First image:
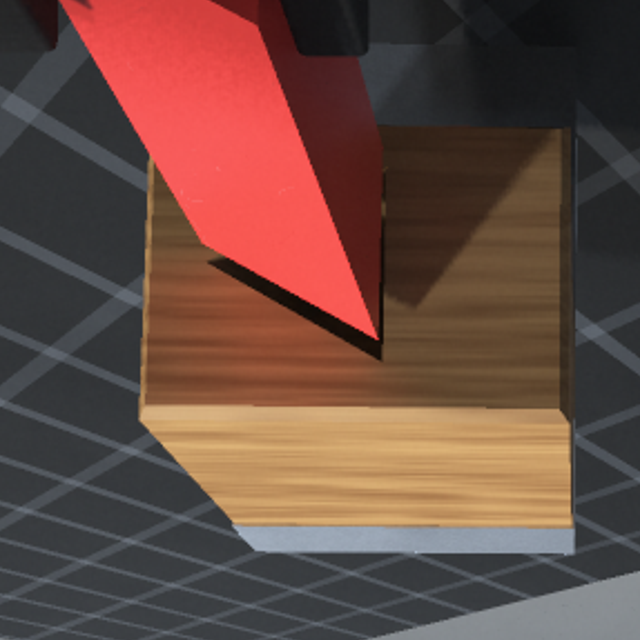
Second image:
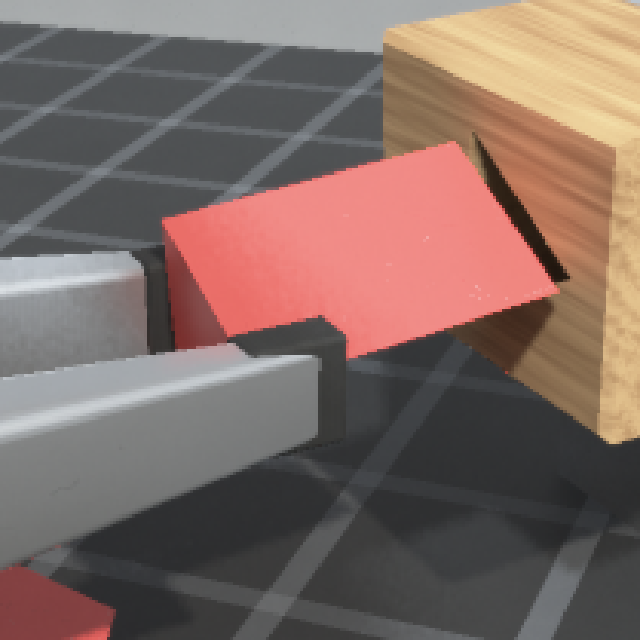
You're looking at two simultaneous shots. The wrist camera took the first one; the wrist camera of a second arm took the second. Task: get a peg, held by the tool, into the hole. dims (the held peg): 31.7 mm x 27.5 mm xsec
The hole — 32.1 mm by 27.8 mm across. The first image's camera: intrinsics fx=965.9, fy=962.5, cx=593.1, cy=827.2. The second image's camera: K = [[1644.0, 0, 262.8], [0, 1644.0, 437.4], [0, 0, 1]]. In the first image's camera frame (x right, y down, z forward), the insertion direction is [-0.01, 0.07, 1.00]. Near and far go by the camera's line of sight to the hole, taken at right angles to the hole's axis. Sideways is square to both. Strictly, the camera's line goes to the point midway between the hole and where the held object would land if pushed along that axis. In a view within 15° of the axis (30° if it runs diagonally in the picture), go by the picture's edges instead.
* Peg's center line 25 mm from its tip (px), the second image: (354, 292)
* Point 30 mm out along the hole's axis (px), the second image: (338, 281)
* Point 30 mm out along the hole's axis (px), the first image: (262, 106)
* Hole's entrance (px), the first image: (325, 263)
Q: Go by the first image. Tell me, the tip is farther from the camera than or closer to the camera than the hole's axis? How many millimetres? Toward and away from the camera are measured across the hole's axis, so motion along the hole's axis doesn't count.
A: 1.6 mm farther
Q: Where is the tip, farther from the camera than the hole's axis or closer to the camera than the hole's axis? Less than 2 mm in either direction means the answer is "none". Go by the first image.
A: none
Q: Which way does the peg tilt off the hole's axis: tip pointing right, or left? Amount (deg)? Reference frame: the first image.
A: 1 degree right
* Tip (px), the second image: (488, 251)
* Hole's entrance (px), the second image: (501, 238)
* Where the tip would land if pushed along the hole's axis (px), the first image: (325, 253)
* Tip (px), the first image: (321, 242)
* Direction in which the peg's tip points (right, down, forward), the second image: [0.88, -0.29, 0.38]
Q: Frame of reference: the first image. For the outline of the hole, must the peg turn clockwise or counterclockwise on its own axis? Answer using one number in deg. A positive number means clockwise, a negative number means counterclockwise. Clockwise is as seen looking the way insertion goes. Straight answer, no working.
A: 0
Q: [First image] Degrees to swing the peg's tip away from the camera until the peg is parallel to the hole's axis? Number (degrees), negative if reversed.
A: 2
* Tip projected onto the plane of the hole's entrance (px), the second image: (501, 248)
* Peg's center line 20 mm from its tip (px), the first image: (277, 138)
